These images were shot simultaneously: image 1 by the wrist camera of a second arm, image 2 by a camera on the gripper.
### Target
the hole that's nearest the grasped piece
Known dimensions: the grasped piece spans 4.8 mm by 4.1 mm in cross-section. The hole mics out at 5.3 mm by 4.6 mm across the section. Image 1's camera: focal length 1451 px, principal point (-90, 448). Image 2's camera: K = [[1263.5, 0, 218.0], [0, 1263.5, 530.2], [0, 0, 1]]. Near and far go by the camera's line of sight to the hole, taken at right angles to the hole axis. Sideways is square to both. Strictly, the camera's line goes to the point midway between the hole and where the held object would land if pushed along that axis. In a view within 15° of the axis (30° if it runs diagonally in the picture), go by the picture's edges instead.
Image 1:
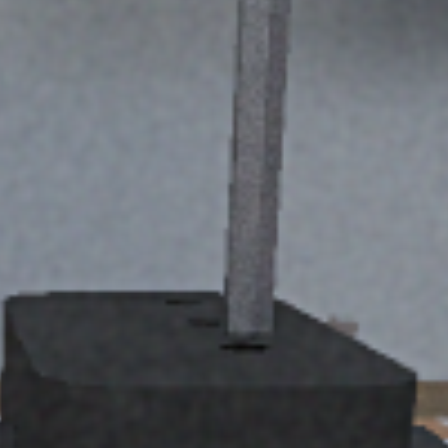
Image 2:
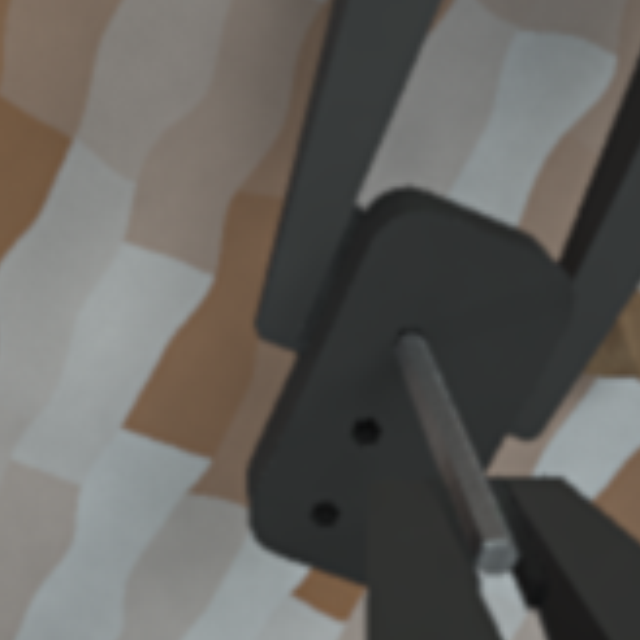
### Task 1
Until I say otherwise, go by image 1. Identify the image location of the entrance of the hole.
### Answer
(244, 347)
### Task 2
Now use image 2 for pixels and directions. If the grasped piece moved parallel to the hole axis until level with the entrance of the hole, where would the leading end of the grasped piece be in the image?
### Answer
(408, 343)
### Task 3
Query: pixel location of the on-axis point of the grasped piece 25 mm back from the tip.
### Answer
(435, 409)
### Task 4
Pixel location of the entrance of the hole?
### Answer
(409, 343)
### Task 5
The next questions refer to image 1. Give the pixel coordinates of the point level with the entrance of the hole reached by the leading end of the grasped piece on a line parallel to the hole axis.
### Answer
(246, 347)
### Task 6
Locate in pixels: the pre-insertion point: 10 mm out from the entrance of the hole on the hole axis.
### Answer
(250, 241)
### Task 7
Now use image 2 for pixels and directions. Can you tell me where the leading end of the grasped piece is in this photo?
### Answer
(409, 346)
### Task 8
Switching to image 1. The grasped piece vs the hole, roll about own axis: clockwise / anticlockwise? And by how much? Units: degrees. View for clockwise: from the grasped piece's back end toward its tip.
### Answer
Unclear from this view: somewhere between 6° clockwise and 23° anticlockwise. A closer look or another angle would help.
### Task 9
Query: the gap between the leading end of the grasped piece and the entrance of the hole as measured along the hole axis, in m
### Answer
0.0013 m
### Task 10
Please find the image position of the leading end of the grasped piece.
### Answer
(246, 333)
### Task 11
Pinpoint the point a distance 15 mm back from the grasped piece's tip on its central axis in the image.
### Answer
(255, 172)
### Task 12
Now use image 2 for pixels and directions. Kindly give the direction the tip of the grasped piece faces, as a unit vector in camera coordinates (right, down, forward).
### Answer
[0.00, -0.47, 0.88]
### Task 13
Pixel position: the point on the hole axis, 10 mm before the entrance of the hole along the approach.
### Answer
(419, 366)
